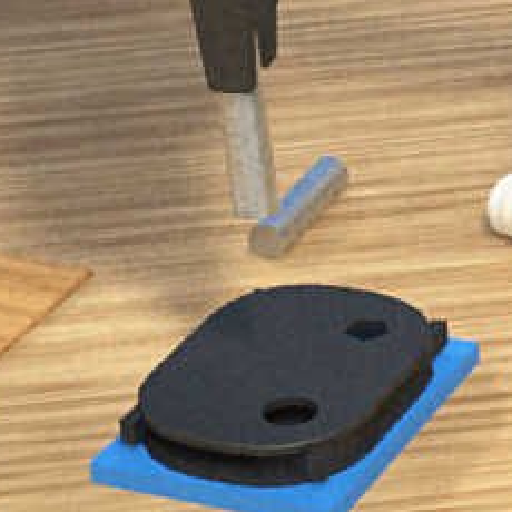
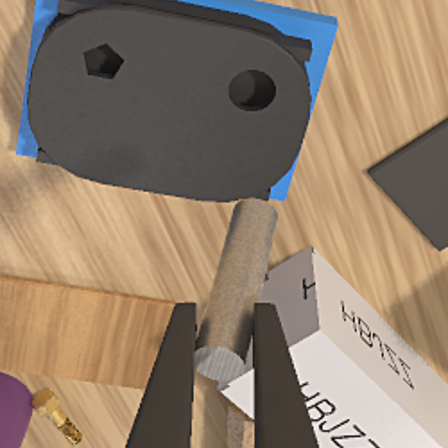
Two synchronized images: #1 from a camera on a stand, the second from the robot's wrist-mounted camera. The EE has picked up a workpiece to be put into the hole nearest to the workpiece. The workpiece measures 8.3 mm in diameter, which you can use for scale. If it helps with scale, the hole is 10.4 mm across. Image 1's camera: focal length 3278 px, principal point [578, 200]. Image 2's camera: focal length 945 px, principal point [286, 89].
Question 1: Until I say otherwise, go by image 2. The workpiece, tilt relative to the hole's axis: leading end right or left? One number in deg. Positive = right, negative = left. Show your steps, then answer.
Leading end at [255, 215]
30 mm back along its center line: [222, 348]
If it were straight, that would be at [258, 335]
The difference has a component of 37.0 px left
At about 6.47 px/mm, that's 37.0 / 6.47 = 5.7 mm
Its rear end leans asin(5.7 / 30) = 11° that way, so its leading end points right
Answer: 11
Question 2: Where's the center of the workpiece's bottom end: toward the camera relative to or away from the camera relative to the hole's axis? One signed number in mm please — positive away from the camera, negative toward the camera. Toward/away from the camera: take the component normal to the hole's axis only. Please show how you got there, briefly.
Image 2: leading end at [255, 215], hole at [252, 90]
Image 1: leading end at [257, 213], hole at [289, 411]
Let g be the gap along the axis, d the offset away from image 2's camera, and s the offset to the right in image 2
s ≈ 0.1 mm
In image 2 it looks 22.6 mm out along the axis: 0.5 g + 0.86 d = 22.6
In image 1 it looks 35.1 mm out along the axis: 0.87 g + 0.13 d - 0.48 s = 35.1
Solving: g = 39.9 mm, d = 3.1 mm
Answer: 3.1
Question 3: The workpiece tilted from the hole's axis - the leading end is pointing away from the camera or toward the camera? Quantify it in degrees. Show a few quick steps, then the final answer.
Leading end at [255, 215]
30 mm back along its center line: [222, 348]
If it were straight, that would be at [258, 335]
The difference has a component of 15.0 px away from the camera
At about 4.73 px/mm, that's 15.0 / 4.73 = 3.2 mm
Its rear end leans asin(3.2 / 30) = 6° that way, so its leading end points toward the camera
Answer: toward, 6 degrees
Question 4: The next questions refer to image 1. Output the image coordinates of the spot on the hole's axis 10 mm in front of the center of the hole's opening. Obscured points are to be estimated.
[285, 363]
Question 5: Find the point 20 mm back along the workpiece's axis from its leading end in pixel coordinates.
[242, 103]
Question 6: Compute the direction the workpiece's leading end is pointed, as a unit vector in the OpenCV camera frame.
[0.11, 0.96, 0.25]
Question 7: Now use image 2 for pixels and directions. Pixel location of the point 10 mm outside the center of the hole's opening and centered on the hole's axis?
[252, 115]
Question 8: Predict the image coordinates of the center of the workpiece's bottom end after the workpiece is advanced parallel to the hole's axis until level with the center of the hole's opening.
[252, 102]
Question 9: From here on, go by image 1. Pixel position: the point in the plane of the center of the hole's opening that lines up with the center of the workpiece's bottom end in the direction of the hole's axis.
[274, 410]
